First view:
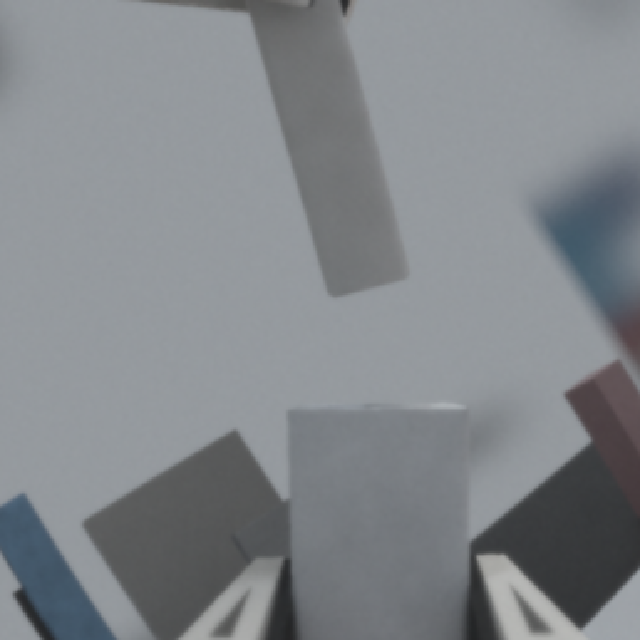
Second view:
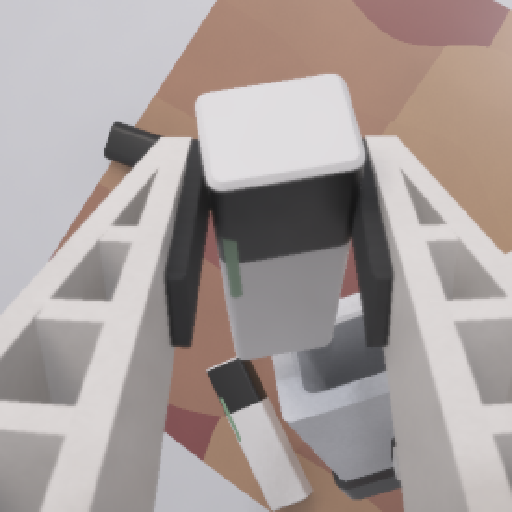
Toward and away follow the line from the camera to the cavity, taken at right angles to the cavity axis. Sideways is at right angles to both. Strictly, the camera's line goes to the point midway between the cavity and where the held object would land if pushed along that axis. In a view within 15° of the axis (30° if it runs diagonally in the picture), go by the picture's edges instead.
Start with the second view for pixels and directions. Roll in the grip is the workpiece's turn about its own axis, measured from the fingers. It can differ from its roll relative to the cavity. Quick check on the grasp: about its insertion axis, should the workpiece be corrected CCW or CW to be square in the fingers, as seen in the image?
CW
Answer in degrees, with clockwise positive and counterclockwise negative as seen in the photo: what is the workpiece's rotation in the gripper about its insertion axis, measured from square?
-10°
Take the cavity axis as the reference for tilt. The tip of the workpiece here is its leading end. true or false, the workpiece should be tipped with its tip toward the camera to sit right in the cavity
true
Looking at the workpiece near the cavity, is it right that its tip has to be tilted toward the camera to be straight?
Yes
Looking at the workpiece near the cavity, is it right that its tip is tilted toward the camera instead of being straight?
No
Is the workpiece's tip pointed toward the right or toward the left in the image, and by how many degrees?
Toward the left, 11°
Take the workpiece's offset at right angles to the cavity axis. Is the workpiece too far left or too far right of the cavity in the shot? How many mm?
Left, 6 mm
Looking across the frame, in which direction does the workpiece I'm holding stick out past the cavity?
To the left.
